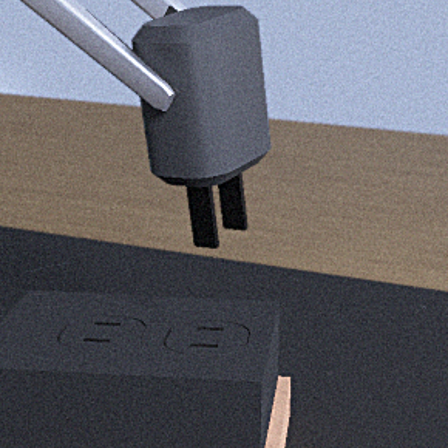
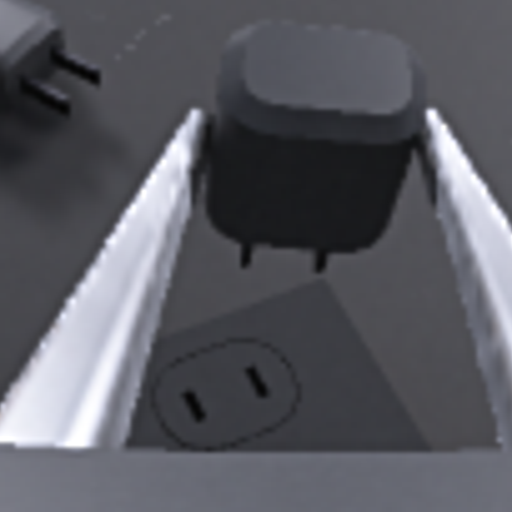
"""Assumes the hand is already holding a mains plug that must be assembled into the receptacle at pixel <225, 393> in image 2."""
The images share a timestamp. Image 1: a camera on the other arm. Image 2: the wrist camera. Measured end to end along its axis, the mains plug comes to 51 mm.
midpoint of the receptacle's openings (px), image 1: (207, 336)
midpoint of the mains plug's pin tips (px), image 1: (221, 238)
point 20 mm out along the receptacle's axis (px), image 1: (207, 262)
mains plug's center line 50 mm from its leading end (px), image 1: (194, 20)
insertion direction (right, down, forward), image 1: [-0.02, 0.92, 0.39]
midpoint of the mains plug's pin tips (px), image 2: (282, 256)
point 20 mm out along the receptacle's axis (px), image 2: (222, 338)
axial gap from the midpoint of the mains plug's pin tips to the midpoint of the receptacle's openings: 30.3 mm
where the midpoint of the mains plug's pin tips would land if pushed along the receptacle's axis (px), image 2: (281, 347)
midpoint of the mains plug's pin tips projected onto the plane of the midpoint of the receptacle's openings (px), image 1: (220, 357)

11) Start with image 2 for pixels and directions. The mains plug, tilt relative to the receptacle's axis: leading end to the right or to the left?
left

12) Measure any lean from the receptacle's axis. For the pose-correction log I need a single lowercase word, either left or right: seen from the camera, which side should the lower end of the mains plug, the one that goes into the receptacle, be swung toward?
right

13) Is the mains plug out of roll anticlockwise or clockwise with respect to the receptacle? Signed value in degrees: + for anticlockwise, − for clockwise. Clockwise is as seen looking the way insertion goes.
-26

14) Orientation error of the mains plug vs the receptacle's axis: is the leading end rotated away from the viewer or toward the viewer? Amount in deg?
away, 4°

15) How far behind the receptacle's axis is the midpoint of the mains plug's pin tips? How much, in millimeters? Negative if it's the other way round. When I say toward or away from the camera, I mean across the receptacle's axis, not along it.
10.2

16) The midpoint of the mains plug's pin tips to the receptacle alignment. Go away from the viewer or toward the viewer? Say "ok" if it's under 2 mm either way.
toward

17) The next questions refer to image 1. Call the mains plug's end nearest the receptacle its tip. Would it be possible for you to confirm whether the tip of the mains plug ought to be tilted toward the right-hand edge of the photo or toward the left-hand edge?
It ought to be tilted toward the left-hand edge.

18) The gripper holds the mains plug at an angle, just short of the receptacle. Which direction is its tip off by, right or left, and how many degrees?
Right, 7 degrees
